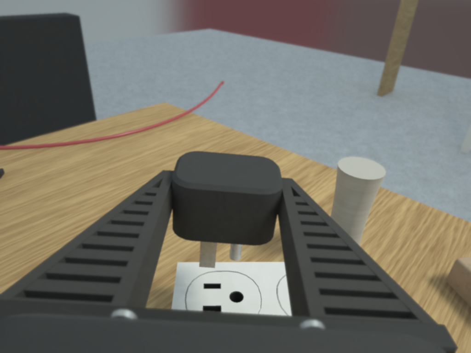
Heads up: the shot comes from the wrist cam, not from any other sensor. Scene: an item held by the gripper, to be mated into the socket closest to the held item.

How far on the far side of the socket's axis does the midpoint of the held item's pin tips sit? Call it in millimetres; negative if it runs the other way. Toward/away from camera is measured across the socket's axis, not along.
-0.2
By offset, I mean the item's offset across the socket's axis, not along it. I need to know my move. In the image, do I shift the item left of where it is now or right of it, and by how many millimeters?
Right of it, 1.9 mm
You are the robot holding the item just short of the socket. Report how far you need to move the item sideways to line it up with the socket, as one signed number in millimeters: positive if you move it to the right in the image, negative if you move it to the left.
+1.9 mm
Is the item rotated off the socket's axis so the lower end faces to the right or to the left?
left
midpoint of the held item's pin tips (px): (220,256)
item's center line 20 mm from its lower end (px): (224,218)
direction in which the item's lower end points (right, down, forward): [-0.09, 0.86, 0.51]
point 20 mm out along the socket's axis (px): (224,264)
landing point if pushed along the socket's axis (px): (219,297)
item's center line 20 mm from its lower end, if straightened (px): (222,218)
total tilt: 2°
